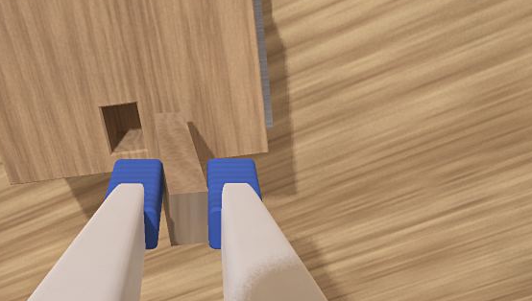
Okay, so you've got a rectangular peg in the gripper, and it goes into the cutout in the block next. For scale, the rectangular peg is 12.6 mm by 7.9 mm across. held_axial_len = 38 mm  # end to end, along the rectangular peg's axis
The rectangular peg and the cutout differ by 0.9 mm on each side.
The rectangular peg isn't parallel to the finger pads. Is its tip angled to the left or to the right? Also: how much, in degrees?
9° left

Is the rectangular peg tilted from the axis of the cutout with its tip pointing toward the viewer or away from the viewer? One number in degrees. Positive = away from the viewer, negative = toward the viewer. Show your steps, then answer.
Tip at (168, 134)
30 mm back along its center line: (183, 196)
If it were straight, that would be at (163, 201)
The difference has a component of 6.0 px toward the viewer
At about 3.85 px/mm, that's 6.0 / 3.85 = 1.6 mm
Its tail end leans asin(1.6 / 30) = 3° that way, so its tip points away from the viewer
Answer: 3

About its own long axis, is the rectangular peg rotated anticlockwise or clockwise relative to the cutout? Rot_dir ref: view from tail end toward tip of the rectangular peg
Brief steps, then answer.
Across its tip, its midline runs from (153, 135) to (183, 133)
Matched to the cutout, that would run from (154, 137) to (183, 131)
So it's rolled about 8° clockwise
Answer: Clockwise

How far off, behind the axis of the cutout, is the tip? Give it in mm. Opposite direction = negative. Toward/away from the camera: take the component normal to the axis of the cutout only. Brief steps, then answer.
Tip at (168, 134), cutout at (123, 129)
Gap along the axis ≈ 5.4 mm
Pushed straight in, it lands at (169, 124)
Its miss has a component of 11.2 px toward the viewer
Scale that way ≈ 3.24 px/mm
Offset = 11.2 / 3.24 = 3.5 mm
Answer: -3.5

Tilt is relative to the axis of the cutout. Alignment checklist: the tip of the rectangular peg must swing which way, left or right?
right

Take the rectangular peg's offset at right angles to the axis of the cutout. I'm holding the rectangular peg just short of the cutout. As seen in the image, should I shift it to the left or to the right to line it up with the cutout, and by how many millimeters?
To the left, 12.0 mm
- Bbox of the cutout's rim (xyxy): [100, 103, 146, 154]
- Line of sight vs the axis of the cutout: 29°
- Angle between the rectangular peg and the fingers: 9°
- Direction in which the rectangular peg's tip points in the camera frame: [-0.15, -0.42, 0.90]
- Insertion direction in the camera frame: [0.00, -0.45, 0.90]
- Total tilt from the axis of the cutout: 8°
